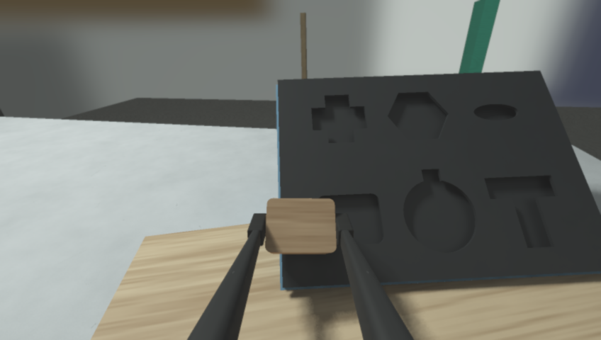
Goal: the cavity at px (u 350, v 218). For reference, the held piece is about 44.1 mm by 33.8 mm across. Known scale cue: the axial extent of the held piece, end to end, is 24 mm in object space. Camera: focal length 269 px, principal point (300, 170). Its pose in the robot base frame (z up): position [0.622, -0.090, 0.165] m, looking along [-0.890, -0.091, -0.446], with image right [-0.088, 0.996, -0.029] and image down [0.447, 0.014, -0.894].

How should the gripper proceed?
Swing the held piece's back end 2 deg to the left, pivoting on its leading end. Twist it 3 deg anticlockwise, as seen from its back end. Shift the held piece 38.3 mm to the right and 8.6 mm toward the top of the picture. Then push it straight in.
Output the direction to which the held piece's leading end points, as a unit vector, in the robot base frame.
[-0.69, -0.13, -0.71]
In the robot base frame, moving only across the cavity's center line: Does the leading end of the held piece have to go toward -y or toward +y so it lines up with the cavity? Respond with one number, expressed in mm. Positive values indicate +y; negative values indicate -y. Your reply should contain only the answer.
37.8
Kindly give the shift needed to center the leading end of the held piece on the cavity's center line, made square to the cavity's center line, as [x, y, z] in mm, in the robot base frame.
[-9.7, 37.8, 4.7]
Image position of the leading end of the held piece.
(299, 229)
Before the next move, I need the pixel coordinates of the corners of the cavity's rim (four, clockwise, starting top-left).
(316, 195), (378, 193), (385, 243), (320, 246)
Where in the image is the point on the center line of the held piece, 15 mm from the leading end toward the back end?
(300, 226)
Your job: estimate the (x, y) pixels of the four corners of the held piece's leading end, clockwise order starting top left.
(269, 205), (329, 205), (330, 253), (267, 253)
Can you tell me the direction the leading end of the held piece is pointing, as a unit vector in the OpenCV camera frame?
[-0.05, 0.33, 0.94]
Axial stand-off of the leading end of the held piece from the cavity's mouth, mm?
Can't tell exactly from nearly end-on: about 0 to 20 mm. A side view would help.
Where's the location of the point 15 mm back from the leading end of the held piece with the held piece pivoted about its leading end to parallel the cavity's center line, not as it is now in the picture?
(299, 226)
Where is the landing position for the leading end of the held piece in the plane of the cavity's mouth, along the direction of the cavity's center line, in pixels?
(299, 230)
